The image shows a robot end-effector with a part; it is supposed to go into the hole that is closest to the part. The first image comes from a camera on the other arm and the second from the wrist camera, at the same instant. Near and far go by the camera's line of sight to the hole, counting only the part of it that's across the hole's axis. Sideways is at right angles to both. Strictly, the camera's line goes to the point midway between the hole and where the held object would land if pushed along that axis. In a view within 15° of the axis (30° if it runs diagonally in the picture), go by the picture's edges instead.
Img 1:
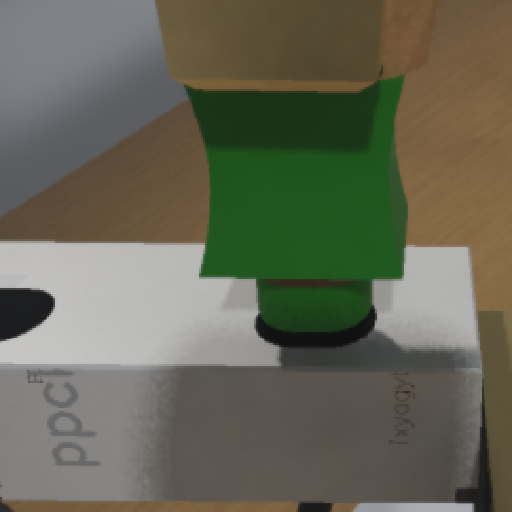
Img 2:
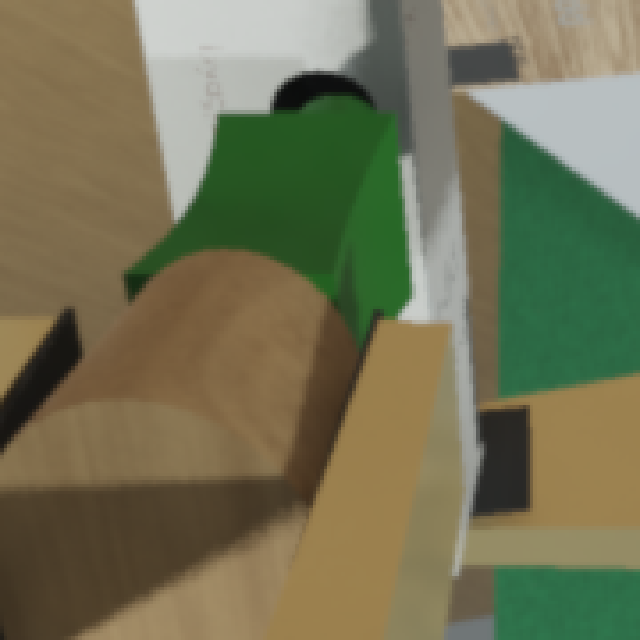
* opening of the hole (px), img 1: (316, 318)
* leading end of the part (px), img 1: (315, 307)
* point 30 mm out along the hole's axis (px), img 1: (308, 101)
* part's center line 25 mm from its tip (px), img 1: (309, 120)
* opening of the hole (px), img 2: (326, 132)
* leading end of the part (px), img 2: (343, 148)
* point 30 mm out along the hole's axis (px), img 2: (236, 332)
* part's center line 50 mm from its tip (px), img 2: (167, 567)
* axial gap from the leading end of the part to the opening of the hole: 3.7 mm
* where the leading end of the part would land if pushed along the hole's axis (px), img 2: (352, 128)
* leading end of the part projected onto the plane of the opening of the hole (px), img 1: (316, 332)

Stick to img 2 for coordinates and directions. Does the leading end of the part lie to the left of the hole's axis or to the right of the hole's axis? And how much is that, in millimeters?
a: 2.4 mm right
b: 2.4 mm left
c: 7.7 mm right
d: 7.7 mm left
a

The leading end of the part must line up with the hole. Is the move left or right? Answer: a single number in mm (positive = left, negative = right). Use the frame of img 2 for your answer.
2.4

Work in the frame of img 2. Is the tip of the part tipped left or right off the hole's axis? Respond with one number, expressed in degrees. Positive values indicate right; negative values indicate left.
0

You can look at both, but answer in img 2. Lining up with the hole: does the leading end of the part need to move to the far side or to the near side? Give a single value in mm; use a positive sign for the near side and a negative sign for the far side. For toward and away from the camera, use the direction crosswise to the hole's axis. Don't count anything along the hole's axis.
-1.7

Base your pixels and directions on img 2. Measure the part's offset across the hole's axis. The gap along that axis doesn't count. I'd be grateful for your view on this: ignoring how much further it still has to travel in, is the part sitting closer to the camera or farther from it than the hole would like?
closer

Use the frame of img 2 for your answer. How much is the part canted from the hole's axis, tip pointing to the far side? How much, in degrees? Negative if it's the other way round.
0

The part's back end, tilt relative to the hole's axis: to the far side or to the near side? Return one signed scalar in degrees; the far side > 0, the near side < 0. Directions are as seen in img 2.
0
